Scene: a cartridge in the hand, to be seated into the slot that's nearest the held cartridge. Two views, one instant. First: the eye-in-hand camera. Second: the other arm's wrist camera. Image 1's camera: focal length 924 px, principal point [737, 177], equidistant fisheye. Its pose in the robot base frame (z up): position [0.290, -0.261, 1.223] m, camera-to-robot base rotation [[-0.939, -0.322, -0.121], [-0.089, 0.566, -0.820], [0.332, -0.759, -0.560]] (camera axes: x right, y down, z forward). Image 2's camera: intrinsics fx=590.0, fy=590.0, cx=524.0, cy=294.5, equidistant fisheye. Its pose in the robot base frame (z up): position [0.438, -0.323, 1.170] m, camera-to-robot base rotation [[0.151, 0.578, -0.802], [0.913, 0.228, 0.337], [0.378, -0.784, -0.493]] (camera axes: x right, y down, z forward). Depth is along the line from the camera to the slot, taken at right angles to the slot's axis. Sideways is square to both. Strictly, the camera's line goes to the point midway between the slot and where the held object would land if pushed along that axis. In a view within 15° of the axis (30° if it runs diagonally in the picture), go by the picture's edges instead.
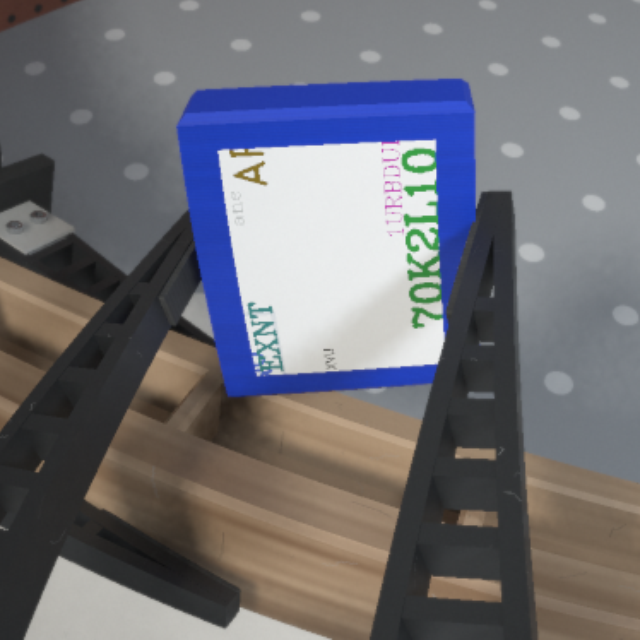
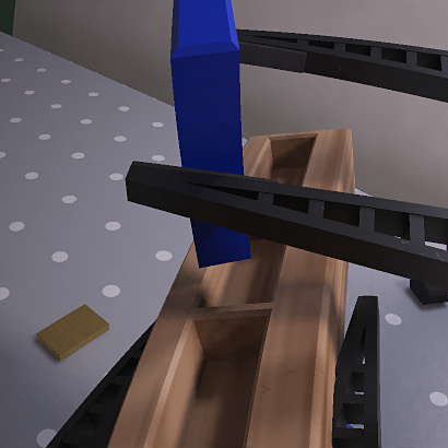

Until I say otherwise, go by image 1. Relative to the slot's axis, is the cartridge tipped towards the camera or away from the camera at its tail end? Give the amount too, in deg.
6° towards
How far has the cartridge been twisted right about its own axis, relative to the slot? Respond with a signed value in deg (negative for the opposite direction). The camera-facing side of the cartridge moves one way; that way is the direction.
17
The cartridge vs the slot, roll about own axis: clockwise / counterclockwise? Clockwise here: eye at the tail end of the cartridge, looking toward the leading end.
Counterclockwise
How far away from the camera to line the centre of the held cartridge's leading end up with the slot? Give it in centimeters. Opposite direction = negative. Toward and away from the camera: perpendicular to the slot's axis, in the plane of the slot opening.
-0.65
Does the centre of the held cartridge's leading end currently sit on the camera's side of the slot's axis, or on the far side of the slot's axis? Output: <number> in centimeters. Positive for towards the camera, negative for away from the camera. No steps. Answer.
-0.65
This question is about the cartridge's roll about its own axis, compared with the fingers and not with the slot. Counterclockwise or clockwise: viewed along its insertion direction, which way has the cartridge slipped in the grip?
It has slipped counterclockwise in the grip.
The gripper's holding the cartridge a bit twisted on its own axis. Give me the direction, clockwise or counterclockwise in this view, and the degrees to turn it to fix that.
Clockwise, 17°
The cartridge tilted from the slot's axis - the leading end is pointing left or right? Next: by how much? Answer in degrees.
15° right
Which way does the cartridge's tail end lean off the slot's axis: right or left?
Left
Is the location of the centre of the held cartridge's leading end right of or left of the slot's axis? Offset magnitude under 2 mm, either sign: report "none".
none
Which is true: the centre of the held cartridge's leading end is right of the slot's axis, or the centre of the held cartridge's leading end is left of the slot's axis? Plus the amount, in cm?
0.15 cm right
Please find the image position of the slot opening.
[331, 448]
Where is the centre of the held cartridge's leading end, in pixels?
[354, 373]
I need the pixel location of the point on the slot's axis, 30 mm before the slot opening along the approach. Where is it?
[360, 289]
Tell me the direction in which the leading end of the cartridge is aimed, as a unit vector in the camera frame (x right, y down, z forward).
[-0.12, 0.89, 0.44]
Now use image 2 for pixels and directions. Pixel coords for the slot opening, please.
[251, 244]
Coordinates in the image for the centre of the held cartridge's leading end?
[215, 203]
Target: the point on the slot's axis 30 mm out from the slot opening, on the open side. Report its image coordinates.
[230, 120]
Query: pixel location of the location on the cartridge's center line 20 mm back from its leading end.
[207, 128]
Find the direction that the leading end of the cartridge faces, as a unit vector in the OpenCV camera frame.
[-0.25, 0.66, 0.71]
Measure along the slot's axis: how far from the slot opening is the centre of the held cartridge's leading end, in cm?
1.11 cm
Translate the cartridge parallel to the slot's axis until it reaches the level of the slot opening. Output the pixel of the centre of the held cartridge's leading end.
[224, 246]
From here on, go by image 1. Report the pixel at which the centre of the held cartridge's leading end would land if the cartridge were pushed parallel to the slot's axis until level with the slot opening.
[344, 426]
